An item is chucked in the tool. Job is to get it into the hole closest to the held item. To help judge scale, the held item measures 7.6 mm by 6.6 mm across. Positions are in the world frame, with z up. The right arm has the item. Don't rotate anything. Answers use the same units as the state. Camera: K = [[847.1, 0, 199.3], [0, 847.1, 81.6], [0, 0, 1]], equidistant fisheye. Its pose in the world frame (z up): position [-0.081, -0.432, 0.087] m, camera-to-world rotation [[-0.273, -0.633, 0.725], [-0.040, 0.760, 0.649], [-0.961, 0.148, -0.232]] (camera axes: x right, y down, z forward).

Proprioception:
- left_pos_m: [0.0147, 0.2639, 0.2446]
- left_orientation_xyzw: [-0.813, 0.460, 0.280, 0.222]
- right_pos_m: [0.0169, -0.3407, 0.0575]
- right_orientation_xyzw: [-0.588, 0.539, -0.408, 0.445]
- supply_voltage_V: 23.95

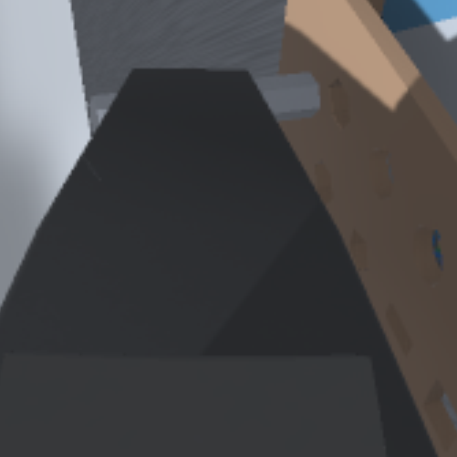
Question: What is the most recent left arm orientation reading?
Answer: [-0.813, 0.460, 0.280, 0.222]
